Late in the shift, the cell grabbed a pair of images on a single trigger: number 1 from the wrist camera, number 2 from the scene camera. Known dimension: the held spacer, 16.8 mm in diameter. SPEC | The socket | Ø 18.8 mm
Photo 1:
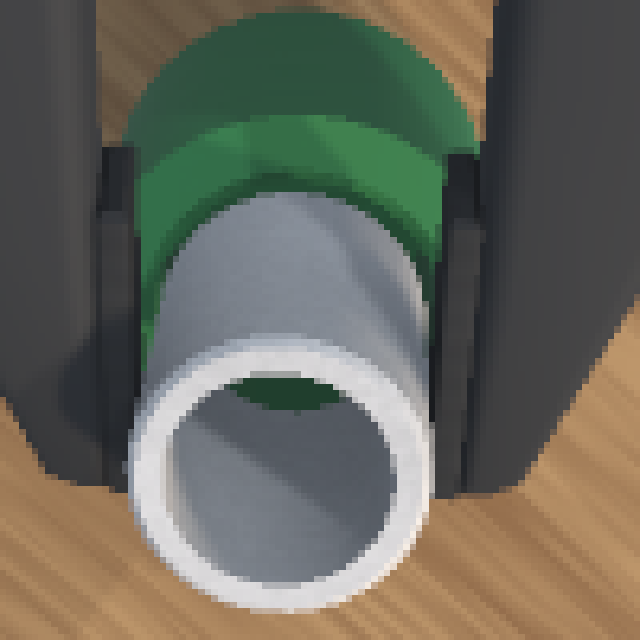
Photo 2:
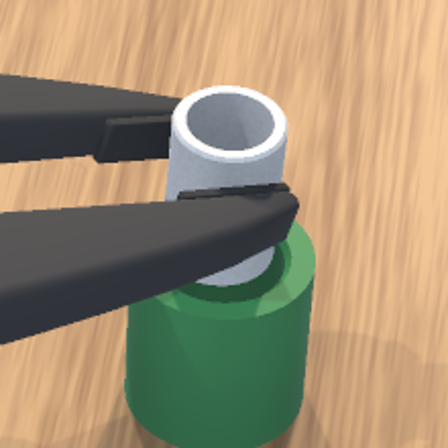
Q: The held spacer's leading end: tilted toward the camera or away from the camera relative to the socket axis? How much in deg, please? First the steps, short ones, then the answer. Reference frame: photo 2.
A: If it were straight, the held spacer would be seen about 48° from end-on
It's seen about 48° from end-on
Its back end leans 48 - 48 = 0°
Answer: 0°

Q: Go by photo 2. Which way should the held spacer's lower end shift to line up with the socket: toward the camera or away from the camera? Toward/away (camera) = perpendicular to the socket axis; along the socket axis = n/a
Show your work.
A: Photo 2: leading end at (217, 246), socket at (222, 255)
Photo 1: leading end at (292, 319), socket at (297, 324)
Let g be the gap along the axis, d the offset away from photo 2's camera, and s the offset to the right in photo 2
s ≈ -0.9 mm
In photo 2 it looks 1.3 mm out along the axis: 0.74 g + 0.67 d = 1.3
In photo 1 it looks -0.3 mm across the axis (right is positive): 0.79 d - 0.62 s = -0.3
Solving: g = 2.7 mm, d = -1.1 mm
Answer: Away

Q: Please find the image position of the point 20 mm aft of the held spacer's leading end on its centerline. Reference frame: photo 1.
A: (281, 448)

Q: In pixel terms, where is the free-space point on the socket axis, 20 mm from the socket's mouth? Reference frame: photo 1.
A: (295, 446)

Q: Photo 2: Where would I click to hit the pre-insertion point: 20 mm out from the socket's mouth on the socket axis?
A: (229, 153)

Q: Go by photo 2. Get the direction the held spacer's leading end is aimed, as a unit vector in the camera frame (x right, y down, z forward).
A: [-0.04, 0.66, 0.75]

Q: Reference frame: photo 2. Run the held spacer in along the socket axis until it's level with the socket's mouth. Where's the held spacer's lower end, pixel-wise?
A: (216, 260)

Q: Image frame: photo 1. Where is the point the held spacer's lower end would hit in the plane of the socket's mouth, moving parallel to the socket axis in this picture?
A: (293, 304)

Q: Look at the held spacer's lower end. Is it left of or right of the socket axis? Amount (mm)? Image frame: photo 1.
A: Left, 0.3 mm

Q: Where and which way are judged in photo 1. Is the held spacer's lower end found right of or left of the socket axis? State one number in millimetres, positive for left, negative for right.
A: 0.3
